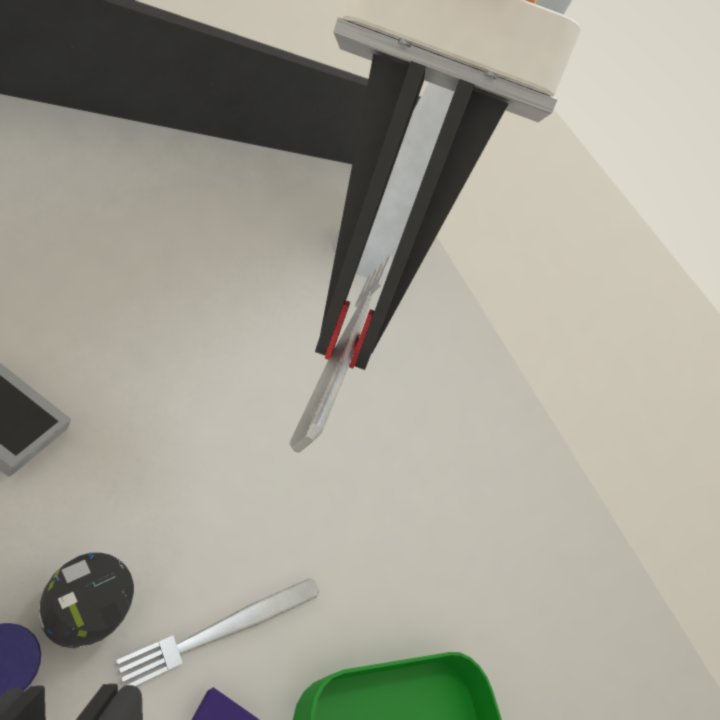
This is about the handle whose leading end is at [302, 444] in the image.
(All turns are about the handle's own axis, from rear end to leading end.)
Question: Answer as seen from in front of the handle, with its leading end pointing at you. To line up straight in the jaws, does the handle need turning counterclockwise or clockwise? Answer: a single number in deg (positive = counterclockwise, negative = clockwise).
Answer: +24
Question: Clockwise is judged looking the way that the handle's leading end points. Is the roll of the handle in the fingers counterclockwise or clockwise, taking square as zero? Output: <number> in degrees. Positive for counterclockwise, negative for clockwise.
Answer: +24
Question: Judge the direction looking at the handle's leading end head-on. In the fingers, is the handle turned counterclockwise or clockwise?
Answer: Clockwise
